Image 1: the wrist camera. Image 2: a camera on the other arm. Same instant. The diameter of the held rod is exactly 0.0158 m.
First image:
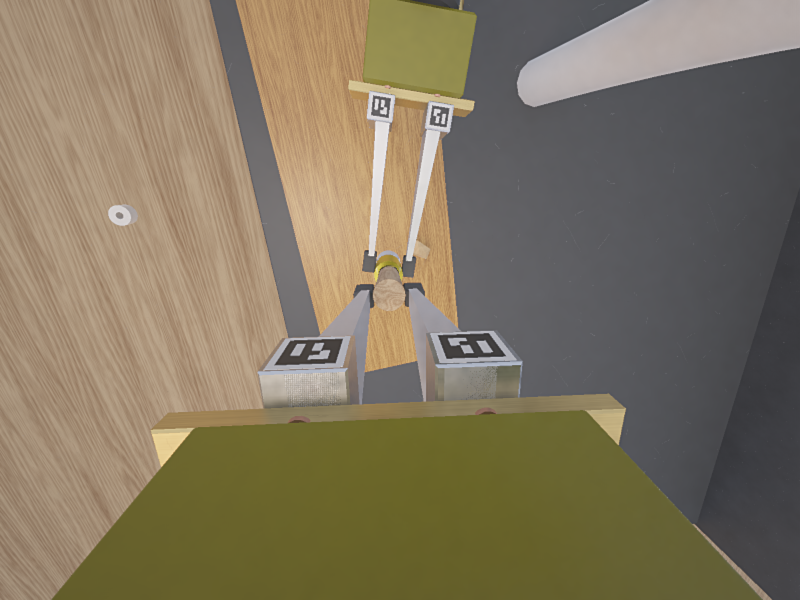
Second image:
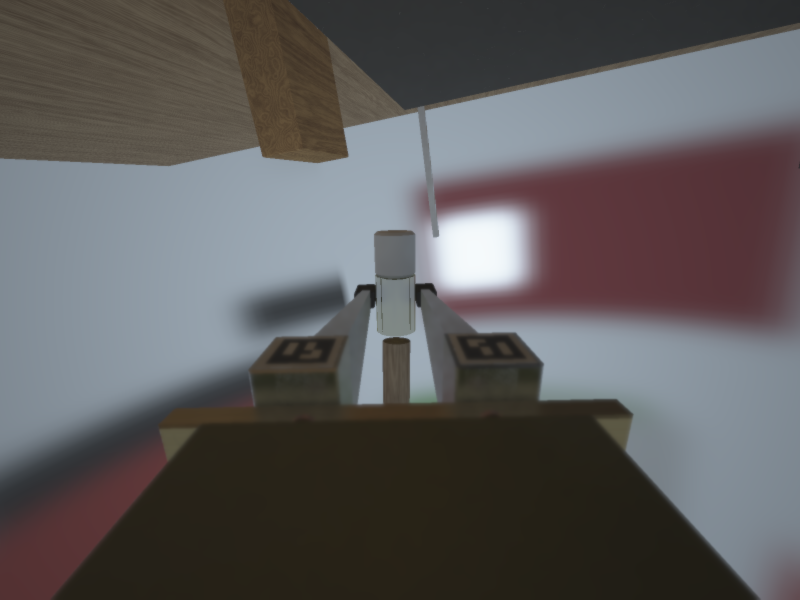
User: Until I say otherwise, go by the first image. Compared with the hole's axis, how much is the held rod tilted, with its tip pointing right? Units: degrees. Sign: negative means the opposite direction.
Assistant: 0
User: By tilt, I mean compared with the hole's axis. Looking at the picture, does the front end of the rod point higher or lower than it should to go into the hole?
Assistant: lower
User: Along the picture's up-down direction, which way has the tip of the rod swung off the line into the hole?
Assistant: Downward
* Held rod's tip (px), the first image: (388, 277)
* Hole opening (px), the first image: (388, 275)
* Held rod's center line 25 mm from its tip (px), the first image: (388, 280)
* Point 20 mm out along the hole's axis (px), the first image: (388, 281)
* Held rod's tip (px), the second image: (396, 340)
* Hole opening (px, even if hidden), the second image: (396, 329)
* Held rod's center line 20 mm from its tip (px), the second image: (396, 374)
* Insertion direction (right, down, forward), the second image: [-0.01, -0.96, -0.27]
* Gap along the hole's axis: 6.8 mm
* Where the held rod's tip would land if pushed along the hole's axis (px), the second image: (396, 329)
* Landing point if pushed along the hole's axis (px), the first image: (388, 275)
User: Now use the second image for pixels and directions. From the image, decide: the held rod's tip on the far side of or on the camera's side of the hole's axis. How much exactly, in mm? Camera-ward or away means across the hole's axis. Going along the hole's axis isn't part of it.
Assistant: 0.1 mm to the camera's side
